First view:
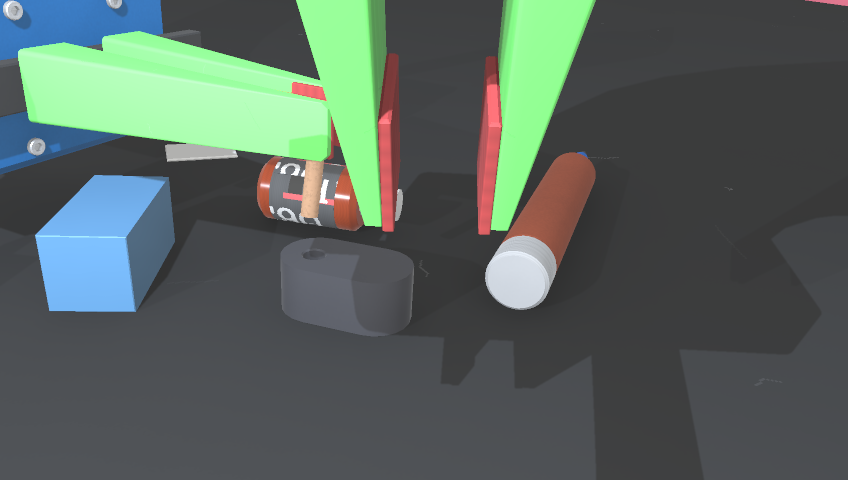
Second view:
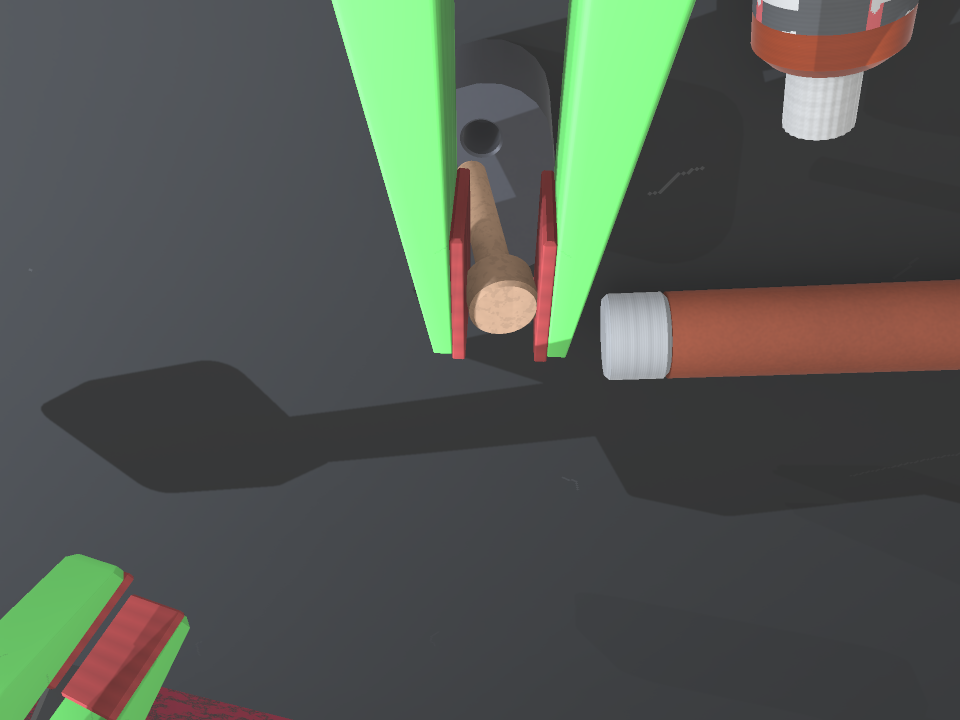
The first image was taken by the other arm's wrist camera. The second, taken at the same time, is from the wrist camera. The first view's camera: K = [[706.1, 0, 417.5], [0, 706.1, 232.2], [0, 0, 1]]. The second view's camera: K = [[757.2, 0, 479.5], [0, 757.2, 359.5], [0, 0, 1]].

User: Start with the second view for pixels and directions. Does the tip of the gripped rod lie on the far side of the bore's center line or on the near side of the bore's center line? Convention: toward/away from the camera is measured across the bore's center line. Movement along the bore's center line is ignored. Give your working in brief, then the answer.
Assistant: The second view: tip at (470, 174), bore at (481, 138)
The first view: tip at (309, 215), bore at (314, 254)
Let g be the gap along the axis, d the offset away from the second view's camera, and s the offset to the right in the second view
s ≈ -1.2 mm
In the second view it looks 5.2 mm out along the axis: 0.5 g + 0.87 d + 0.01 s = 5.2
In the first view it looks 10.0 mm out along the axis: 0.9 g - 0.27 d + 0.35 s = 10.0
Solving: g = 11.4 mm, d = -0.6 mm
So: Near side
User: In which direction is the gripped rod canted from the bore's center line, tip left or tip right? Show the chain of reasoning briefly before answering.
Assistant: Tip at (470, 174)
20 mm back along its center line: (492, 259)
If it were straight, that would be at (463, 259)
The difference has a component of 29.2 px right
At about 7.76 px/mm, that's 29.2 / 7.76 = 3.8 mm
Its tail end leans asin(3.8 / 20) = 11° that way, so its tip points left
So: Left
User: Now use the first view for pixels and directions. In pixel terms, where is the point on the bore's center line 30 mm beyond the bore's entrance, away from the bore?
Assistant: (313, 146)
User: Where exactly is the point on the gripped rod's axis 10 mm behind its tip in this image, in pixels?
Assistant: (313, 178)
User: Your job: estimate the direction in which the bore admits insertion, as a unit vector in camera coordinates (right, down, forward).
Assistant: [-0.05, 0.91, 0.41]
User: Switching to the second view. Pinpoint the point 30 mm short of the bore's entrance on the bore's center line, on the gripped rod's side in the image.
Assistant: (472, 256)
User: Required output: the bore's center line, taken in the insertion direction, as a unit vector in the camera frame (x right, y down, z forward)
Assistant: [0.04, -0.72, 0.69]
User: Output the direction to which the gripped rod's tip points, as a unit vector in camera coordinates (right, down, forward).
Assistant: [-0.15, -0.72, 0.68]
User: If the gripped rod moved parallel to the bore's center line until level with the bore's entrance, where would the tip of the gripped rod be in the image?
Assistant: (474, 134)
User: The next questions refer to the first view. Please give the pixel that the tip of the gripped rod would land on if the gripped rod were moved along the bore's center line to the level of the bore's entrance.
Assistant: (309, 255)
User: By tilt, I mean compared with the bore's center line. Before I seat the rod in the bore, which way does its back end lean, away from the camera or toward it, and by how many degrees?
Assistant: Away from the camera, by 9 degrees.
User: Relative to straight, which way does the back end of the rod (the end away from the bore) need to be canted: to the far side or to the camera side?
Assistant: Camera side
